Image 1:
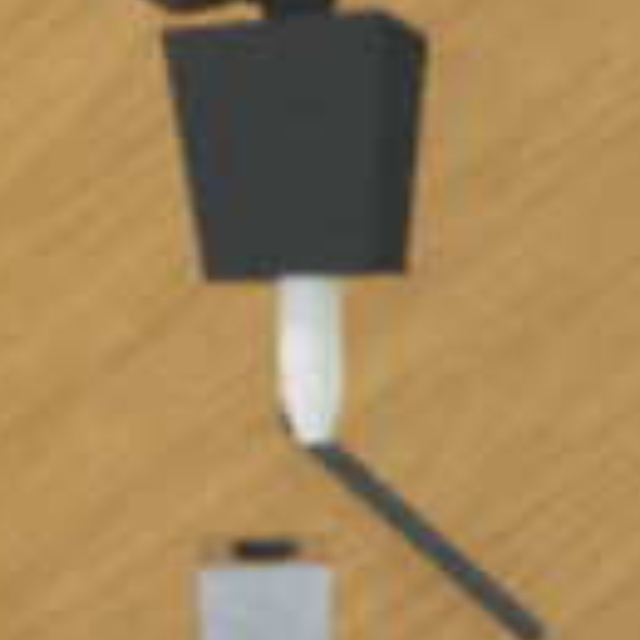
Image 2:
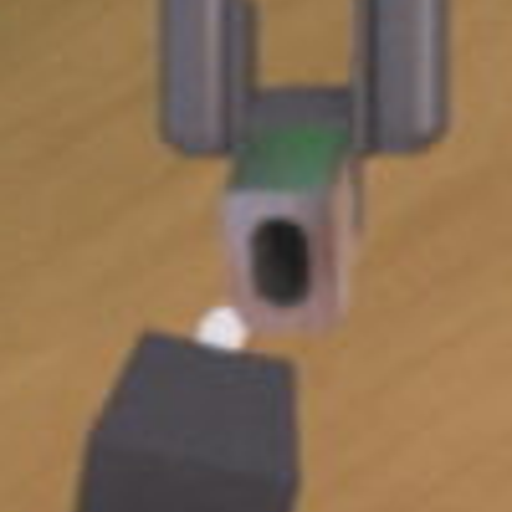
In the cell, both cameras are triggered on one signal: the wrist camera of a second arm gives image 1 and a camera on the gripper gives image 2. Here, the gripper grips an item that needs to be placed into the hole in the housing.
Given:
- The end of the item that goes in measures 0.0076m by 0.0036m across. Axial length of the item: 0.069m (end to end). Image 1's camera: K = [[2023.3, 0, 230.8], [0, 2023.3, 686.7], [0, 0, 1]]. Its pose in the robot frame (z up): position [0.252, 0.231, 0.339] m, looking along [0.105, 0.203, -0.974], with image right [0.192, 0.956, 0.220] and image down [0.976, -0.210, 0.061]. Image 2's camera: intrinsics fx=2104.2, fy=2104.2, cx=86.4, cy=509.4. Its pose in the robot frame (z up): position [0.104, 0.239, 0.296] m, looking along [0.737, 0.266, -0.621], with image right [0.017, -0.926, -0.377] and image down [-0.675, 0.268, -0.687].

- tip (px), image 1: (314, 440)
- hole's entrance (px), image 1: (263, 549)
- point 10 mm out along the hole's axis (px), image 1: (261, 419)
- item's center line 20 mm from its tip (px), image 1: (304, 172)
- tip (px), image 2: (223, 325)
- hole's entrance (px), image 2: (280, 263)
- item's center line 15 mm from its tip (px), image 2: (200, 428)
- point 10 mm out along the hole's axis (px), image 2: (265, 318)
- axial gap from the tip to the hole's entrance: 8.1 mm
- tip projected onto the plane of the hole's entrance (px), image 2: (237, 280)
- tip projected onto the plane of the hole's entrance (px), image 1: (316, 544)

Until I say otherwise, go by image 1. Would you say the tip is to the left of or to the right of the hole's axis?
right

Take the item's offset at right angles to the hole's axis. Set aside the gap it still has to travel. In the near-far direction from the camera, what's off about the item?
It's too far from the camera.

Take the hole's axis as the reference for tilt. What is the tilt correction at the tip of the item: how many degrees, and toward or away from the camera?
4° away from the camera

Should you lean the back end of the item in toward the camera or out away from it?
toward

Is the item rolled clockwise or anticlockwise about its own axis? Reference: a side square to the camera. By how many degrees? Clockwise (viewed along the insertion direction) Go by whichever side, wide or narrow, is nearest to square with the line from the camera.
14° clockwise

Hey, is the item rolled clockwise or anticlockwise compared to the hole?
clockwise

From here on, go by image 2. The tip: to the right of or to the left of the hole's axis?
left
